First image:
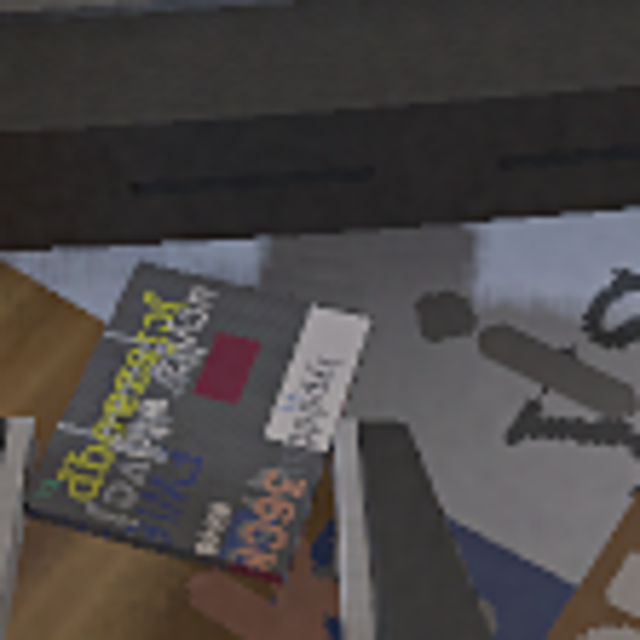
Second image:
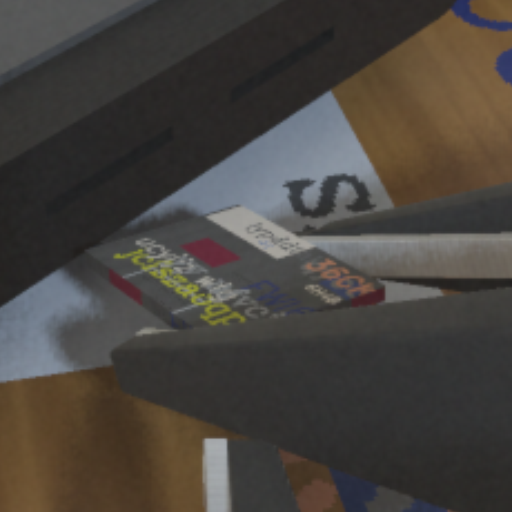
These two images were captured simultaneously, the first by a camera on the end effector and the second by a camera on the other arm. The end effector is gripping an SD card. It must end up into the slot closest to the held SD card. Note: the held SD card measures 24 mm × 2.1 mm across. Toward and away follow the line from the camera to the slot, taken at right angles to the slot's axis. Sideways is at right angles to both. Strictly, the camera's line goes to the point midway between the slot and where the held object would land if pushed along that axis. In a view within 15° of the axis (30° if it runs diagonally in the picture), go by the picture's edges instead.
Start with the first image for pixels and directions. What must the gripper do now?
Tilt the SD card's back end 16° right and 12° away from the camera, pivoting on its leading end. Roll it 7° counterclockwise, as seen from its back end. Move the SD card 5.3 mm towards the camera. Then guide it straight in.
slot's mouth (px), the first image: (251, 182)
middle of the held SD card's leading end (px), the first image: (254, 293)
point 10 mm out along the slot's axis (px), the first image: (251, 266)
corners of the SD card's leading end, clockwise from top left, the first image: (138, 258), (373, 312), (371, 327), (138, 273)
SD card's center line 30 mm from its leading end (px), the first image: (158, 528)
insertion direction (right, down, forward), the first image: [0.02, -0.73, 0.69]
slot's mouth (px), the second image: (111, 170)
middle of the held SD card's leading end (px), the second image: (163, 233)
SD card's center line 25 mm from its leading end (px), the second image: (269, 300)
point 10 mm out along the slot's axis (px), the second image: (165, 200)
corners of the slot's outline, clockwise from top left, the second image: (45, 203), (172, 125), (173, 140), (46, 219)
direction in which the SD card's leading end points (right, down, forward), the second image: [-0.48, -0.17, 0.86]
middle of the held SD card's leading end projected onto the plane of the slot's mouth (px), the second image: (111, 203)
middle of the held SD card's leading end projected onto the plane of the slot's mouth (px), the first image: (253, 211)
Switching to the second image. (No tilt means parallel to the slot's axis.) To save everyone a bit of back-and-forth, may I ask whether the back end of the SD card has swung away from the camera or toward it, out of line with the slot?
Toward
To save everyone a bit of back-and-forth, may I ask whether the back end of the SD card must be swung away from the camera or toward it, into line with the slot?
Away
